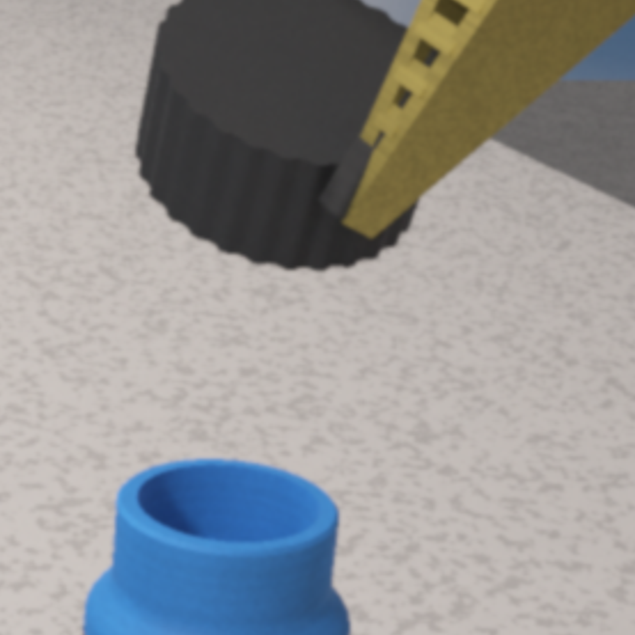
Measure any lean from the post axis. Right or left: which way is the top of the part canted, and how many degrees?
Right, 8 degrees
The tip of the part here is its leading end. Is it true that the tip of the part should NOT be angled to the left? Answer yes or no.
yes
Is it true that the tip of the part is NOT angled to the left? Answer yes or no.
no
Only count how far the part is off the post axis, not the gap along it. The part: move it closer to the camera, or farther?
Farther
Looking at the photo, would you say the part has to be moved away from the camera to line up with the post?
Yes
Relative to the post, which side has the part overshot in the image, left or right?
Right
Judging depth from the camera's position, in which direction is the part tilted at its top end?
Toward the camera's position
